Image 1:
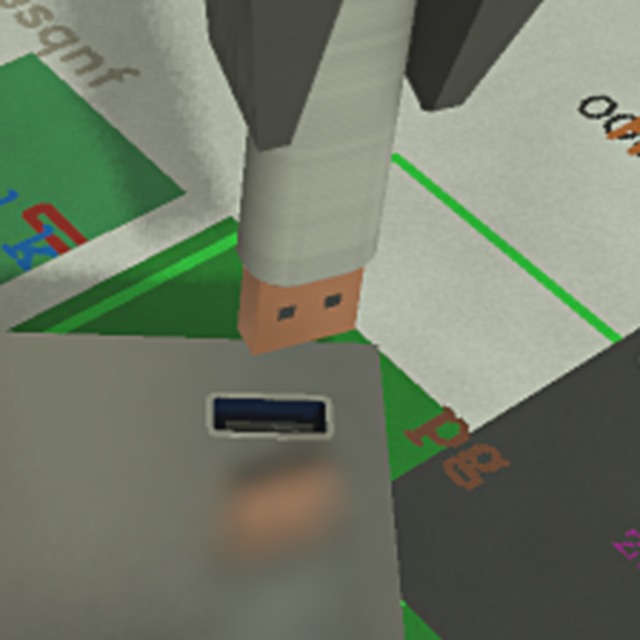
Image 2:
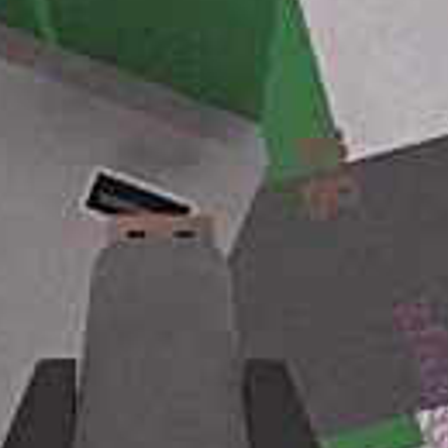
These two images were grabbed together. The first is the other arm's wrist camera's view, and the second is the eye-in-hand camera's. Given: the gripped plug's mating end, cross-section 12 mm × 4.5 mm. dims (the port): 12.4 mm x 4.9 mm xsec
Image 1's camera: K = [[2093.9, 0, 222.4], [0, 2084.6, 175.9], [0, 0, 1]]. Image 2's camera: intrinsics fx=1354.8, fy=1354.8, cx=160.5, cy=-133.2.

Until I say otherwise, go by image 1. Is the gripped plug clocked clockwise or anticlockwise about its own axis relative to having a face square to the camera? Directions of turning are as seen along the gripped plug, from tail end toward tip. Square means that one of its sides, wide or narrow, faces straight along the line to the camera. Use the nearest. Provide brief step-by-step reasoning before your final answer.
Across its tip, its midline runs from (244, 342) to (347, 315)
Square to the camera, that would run from (240, 322) to (352, 336)
So it's rolled about 29° anticlockwise
Answer: anticlockwise
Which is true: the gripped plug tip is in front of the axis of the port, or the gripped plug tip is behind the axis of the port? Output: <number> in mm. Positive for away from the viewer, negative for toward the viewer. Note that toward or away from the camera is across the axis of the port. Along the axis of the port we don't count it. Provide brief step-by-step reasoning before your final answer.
Image 1: tip at (296, 329), port at (269, 415)
Image 2: tip at (160, 232), port at (138, 206)
Let g be the gap along the axis, d the offset away from image 1's camera, and s the offset to the right in image 1
s ≈ 1.7 mm
In image 1 it looks 9.5 mm out along the axis: 0.65 g + 0.76 d = 9.5
In image 2 it looks 2.7 mm out along the axis: 0.38 g - 0.83 d + 0.41 s = 2.7
Solving: g = 11.4 mm, d = 2.8 mm
Answer: 2.8
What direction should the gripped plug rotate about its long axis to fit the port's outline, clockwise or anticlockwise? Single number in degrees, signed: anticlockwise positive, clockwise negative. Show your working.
Across its tip, its midline runs from (244, 342) to (347, 315)
Matched to the port, that would run from (240, 327) to (352, 331)
So it's rolled about 22° anticlockwise
Answer: -22
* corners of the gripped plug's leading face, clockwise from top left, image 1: (236, 328), (338, 301), (356, 330), (252, 357)
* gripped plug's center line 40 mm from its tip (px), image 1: (332, 38)
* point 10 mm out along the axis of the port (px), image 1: (276, 354)
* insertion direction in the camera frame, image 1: [-0.06, 0.73, 0.68]
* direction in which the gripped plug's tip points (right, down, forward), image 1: [-0.06, 0.73, 0.68]
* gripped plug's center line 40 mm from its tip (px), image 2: (160, 422)
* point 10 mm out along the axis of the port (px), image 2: (136, 240)
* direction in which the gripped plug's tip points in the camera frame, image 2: [0.00, -0.14, 0.99]
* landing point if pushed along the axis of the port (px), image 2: (161, 194)
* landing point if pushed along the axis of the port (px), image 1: (287, 399)
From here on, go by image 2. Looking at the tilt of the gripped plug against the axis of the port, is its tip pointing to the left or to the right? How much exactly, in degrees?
0 deg
